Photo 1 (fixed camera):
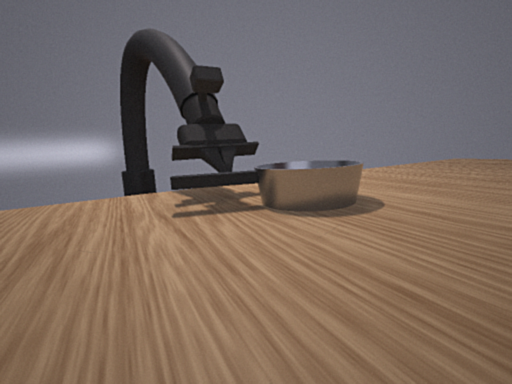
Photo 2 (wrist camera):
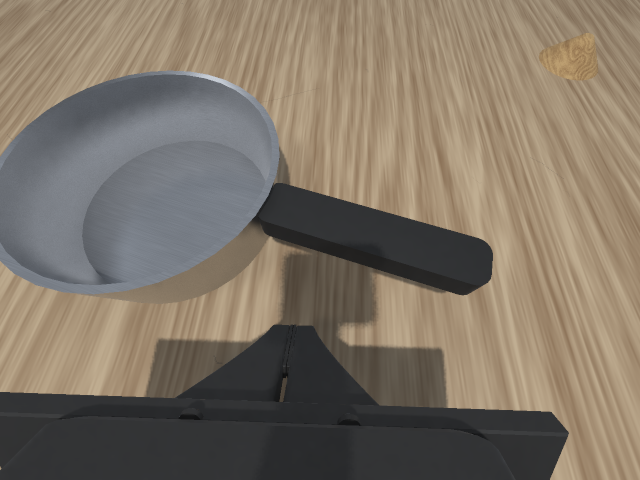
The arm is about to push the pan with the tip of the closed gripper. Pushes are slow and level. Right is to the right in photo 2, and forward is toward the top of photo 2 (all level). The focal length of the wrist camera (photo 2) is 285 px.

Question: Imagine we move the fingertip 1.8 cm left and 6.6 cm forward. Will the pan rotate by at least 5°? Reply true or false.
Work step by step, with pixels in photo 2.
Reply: The push goes from (293, 329) to (261, 190).
In photo 2, it goes mostly up.
The center of mass is at (180, 198). Projected to the push's height, it's at (163, 175).
The push's line passes right of the center of mass.
Pushing up, right of the center of mass, turns it counterclockwise.
Answer: true

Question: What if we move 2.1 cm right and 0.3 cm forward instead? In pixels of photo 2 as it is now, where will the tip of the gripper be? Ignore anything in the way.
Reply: (346, 320)

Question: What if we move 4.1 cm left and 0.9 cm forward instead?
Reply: (193, 306)

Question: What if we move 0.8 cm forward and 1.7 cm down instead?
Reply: (296, 318)

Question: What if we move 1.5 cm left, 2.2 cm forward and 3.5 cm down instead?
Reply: (272, 297)
